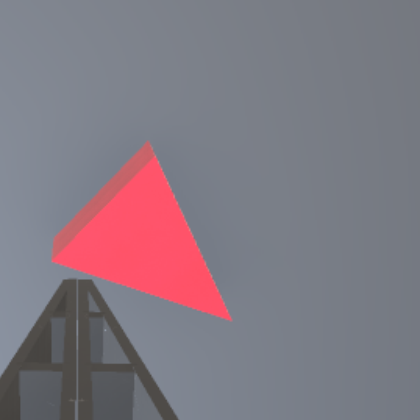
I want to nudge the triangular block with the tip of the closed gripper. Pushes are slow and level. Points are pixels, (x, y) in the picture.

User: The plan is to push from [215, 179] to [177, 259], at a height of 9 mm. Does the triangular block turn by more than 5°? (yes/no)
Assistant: yes
